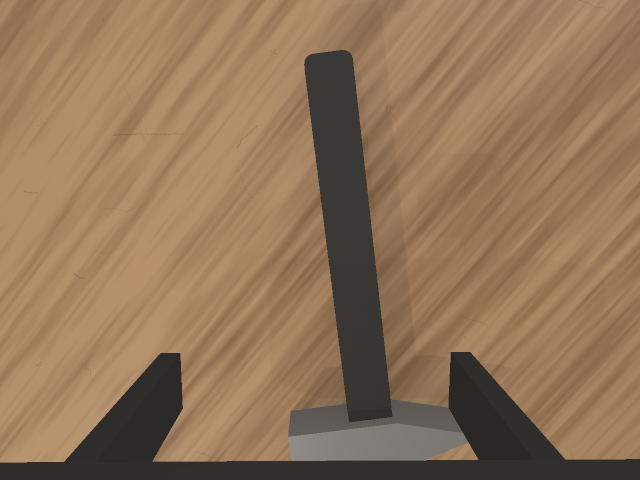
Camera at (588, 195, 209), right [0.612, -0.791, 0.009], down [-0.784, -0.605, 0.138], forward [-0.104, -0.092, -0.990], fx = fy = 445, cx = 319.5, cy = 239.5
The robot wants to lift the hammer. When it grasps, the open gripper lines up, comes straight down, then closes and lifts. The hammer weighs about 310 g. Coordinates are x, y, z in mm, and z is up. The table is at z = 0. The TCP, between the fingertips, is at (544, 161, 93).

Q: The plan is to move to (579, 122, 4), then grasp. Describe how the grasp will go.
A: A finger hits the hammer on the way in.

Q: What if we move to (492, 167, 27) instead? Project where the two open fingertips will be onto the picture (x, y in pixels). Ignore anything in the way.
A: (146, 394) and (317, 393)

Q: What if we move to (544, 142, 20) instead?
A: (265, 330) and (432, 330)

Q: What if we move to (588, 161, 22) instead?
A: (292, 226) and (467, 226)

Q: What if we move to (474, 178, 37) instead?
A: (89, 423) and (269, 423)
